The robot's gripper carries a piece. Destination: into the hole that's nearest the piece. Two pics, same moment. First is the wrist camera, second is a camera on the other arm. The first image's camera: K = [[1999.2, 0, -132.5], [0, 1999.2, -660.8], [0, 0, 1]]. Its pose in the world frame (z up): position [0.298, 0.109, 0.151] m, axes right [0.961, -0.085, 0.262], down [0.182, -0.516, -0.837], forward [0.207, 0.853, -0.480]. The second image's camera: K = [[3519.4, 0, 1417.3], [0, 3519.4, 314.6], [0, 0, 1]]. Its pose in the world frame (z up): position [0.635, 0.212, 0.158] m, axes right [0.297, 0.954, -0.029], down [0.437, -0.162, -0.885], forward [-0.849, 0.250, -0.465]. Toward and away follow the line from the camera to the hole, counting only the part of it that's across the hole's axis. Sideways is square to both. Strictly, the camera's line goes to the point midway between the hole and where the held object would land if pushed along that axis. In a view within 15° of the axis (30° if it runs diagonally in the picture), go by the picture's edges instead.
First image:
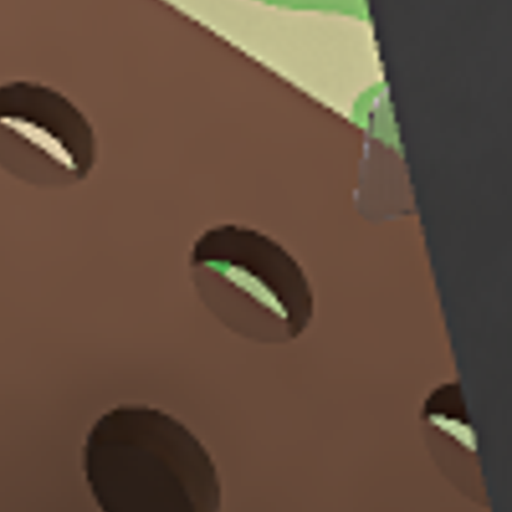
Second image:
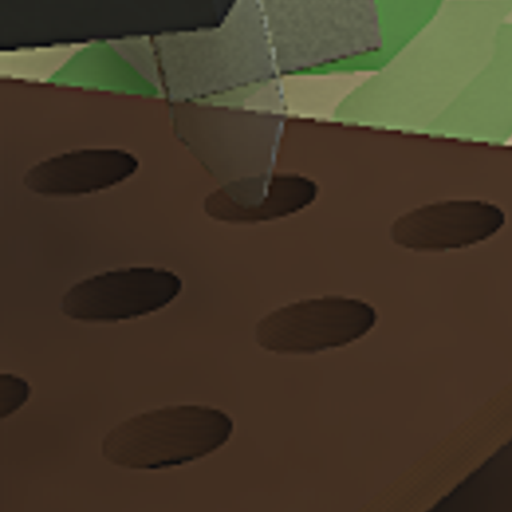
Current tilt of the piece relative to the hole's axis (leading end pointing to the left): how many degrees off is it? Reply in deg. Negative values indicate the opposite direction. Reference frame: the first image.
7

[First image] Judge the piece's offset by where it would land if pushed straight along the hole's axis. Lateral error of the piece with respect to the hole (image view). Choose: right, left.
Right

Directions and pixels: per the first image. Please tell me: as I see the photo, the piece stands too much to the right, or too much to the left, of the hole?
Too much to the right
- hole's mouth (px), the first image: x=251, y=283
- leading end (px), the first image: x=368, y=209
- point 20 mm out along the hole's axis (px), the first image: x=352, y=108
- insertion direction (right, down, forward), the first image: [-0.26, 0.84, 0.48]
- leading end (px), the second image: x=250, y=200
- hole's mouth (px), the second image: x=315, y=325
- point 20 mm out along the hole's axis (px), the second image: x=270, y=97
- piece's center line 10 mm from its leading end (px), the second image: x=223, y=90
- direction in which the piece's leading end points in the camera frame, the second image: [0.01, 0.81, 0.58]
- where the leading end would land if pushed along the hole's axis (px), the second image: x=280, y=348
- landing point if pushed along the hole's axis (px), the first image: x=300, y=320
